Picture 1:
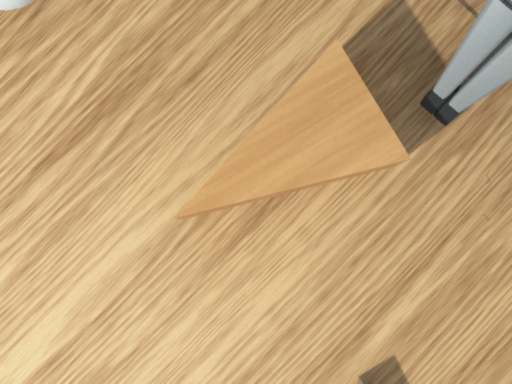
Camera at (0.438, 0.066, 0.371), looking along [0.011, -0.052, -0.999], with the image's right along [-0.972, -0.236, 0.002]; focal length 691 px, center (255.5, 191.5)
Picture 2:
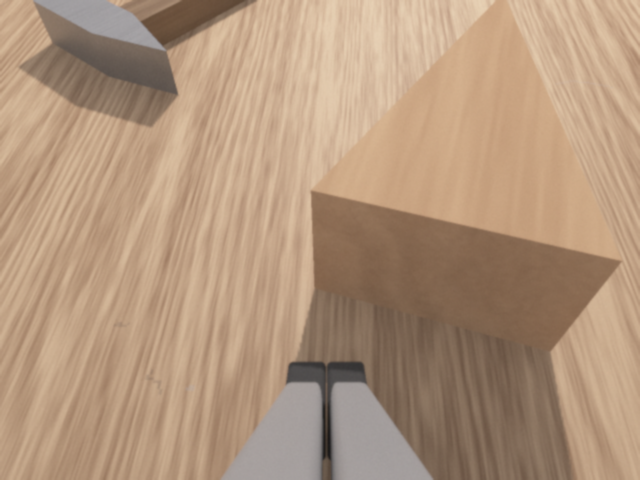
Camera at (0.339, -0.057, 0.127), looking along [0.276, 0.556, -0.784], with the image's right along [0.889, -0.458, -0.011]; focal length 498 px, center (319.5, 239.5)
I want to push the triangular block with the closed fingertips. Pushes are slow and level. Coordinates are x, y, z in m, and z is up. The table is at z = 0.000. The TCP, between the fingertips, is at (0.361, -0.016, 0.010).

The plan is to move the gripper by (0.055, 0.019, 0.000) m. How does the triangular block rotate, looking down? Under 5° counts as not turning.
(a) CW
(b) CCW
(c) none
b
